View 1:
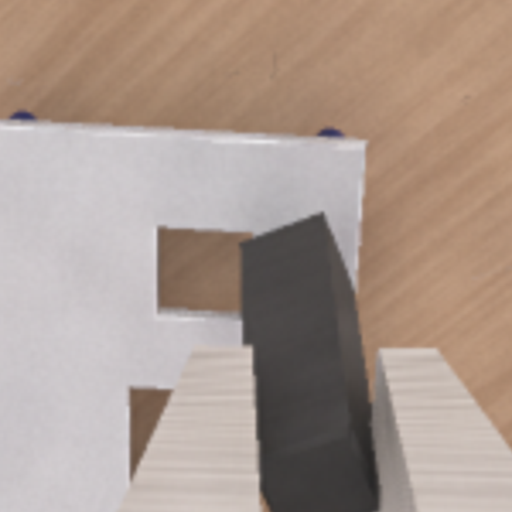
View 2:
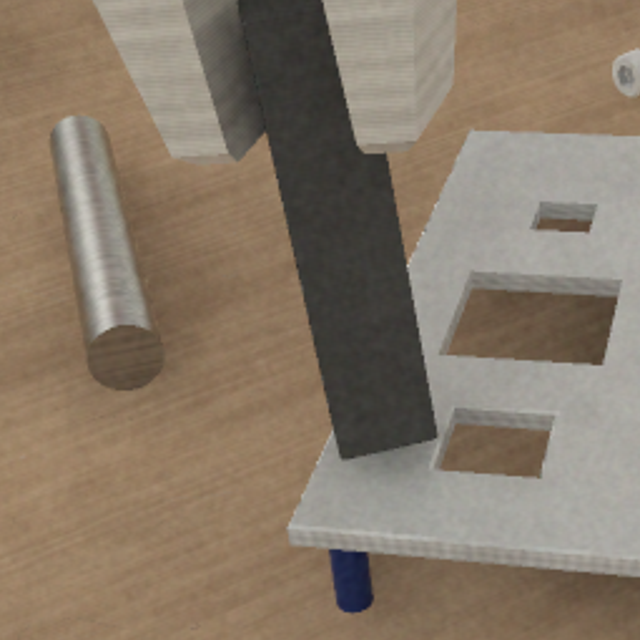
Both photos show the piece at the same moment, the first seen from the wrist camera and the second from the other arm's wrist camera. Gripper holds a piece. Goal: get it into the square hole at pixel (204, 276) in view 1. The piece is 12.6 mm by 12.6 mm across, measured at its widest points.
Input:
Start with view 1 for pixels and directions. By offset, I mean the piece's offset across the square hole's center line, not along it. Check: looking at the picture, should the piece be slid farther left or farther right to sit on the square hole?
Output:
Farther left
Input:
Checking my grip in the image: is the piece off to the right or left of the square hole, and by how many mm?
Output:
Right, 12.7 mm
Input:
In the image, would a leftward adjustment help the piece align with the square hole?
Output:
Yes
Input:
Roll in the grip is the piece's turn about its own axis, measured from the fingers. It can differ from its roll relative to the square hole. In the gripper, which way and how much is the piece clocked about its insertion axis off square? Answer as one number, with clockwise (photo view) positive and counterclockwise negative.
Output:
-23°
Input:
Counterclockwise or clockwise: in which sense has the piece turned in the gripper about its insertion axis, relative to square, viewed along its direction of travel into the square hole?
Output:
Counterclockwise
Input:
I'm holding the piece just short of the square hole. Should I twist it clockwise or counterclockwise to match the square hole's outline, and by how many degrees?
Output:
Clockwise, 23 degrees.
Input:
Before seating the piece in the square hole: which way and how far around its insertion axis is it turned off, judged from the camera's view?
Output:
counterclockwise 23°
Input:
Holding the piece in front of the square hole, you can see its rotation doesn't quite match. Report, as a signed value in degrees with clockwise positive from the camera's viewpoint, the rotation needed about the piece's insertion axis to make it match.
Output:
+23 degrees
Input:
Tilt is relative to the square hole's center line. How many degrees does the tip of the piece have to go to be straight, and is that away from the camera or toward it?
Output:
3°, away from the camera
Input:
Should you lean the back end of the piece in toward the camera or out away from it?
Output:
toward
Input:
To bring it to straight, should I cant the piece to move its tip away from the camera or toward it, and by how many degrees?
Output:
Tip away from the camera, 3°
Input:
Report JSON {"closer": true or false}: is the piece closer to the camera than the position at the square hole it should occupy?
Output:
{"closer": true}
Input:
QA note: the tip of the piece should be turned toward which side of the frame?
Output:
Right
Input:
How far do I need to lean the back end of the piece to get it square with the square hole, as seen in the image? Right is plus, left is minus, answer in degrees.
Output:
-7°
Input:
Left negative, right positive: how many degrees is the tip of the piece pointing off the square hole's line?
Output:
-7°
